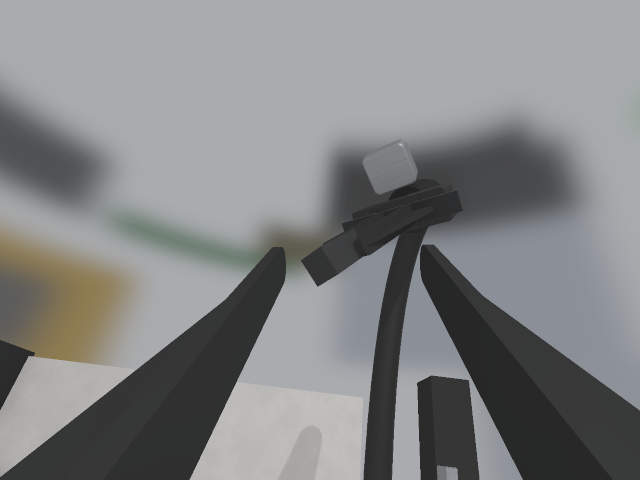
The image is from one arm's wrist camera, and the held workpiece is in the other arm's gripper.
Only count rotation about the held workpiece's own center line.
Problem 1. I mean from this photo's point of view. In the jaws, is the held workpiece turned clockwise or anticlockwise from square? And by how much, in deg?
Anticlockwise, 17°
